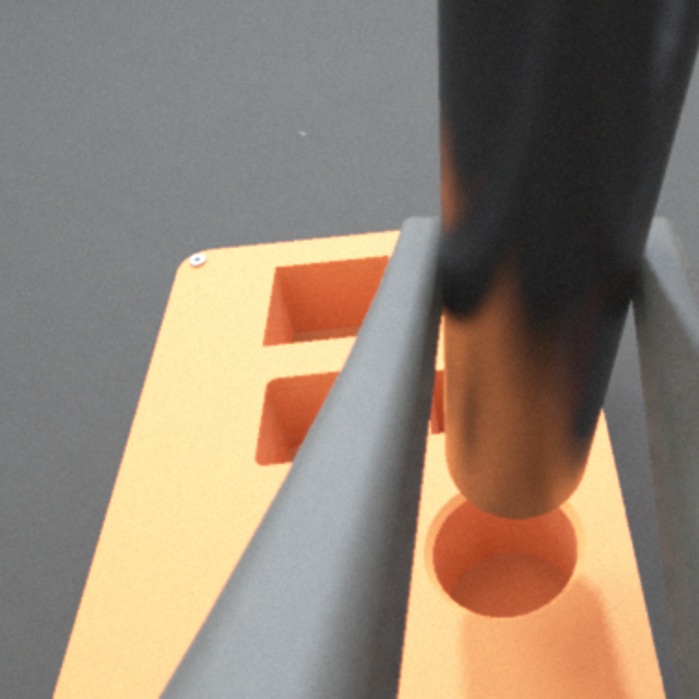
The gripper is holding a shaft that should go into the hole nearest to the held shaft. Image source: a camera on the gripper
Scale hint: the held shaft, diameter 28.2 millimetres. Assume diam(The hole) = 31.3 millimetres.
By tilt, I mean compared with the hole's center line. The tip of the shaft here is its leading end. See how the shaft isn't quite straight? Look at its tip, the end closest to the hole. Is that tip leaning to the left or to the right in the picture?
Left

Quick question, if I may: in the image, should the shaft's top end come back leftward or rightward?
It should come back 5° leftward.

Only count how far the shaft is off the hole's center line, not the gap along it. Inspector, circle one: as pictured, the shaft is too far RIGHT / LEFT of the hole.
Right

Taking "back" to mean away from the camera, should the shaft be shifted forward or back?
forward

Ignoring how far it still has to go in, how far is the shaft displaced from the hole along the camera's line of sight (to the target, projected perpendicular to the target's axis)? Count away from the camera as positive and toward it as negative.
+2.8 mm

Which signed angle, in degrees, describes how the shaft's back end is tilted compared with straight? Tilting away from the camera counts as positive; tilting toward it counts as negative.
-15°

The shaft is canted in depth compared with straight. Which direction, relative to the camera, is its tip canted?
Away from the camera

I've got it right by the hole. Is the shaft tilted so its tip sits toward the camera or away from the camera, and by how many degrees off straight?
Tip away from the camera, 15°
